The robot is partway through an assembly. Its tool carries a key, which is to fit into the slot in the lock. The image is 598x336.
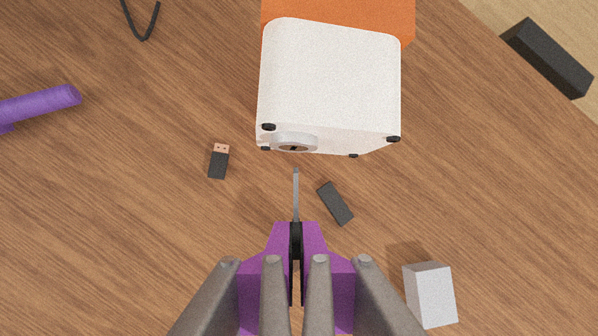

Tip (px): (295, 167)
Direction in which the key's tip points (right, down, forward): [-0.01, -1.00, 0.07]
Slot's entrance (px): (293, 148)
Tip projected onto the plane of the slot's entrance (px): (296, 148)
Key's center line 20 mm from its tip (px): (296, 208)
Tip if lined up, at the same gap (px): (292, 167)

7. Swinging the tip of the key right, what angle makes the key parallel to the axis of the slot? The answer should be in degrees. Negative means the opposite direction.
+3.5

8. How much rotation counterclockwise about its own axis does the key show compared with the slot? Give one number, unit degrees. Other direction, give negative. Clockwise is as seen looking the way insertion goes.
+8.7

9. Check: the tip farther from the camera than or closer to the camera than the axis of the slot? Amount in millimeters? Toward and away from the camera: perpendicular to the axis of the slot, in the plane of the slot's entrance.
Hard to tell from this view: somewhere between 6.0 mm closer and 4.0 mm farther. A closer look or another angle would help.
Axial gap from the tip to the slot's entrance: 9.3 mm
